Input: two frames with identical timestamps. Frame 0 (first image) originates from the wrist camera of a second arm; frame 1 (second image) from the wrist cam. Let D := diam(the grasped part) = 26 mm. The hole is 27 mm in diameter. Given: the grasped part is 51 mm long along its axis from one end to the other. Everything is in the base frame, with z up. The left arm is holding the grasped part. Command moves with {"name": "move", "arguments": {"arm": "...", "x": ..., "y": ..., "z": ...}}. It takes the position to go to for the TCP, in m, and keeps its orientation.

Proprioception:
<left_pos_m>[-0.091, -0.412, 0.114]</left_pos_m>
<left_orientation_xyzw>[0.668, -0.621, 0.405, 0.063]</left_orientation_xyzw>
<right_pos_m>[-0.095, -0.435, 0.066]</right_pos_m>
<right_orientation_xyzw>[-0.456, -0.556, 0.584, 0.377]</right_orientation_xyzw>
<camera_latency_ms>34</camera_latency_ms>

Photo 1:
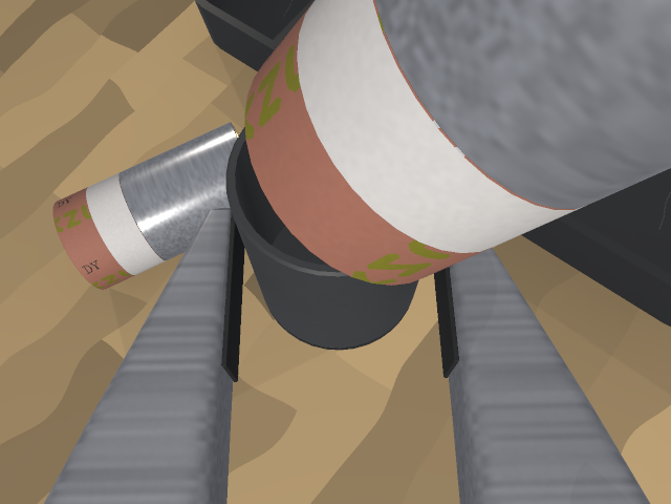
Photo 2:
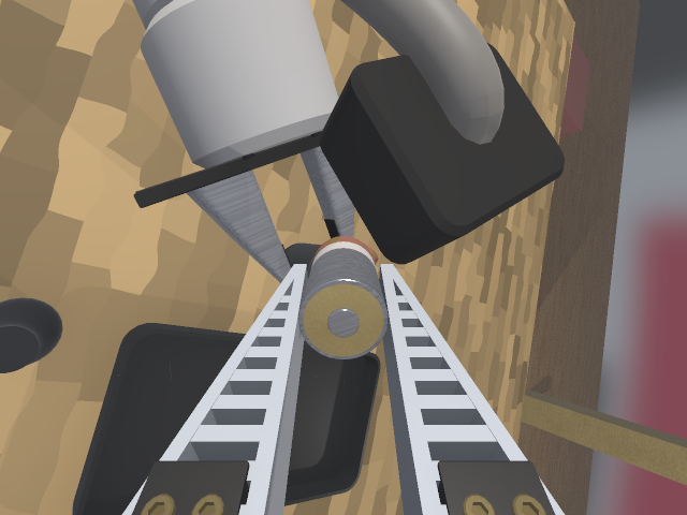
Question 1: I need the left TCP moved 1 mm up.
{"name": "move", "arguments": {"arm": "left", "x": -0.091, "y": -0.412, "z": 0.115}}
